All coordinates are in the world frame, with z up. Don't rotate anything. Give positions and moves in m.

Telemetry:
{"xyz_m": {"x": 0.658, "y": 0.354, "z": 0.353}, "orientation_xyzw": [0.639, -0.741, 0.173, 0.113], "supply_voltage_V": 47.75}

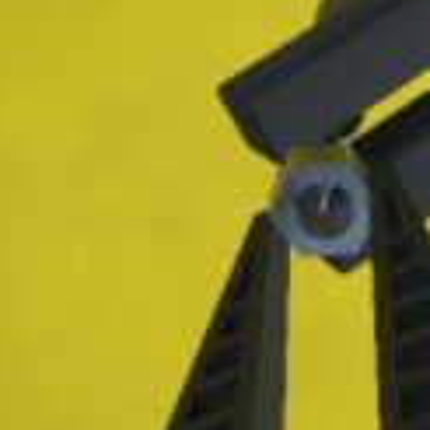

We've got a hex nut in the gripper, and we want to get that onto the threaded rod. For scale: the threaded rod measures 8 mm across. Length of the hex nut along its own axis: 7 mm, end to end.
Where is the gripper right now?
{"x": 0.658, "y": 0.354, "z": 0.353}
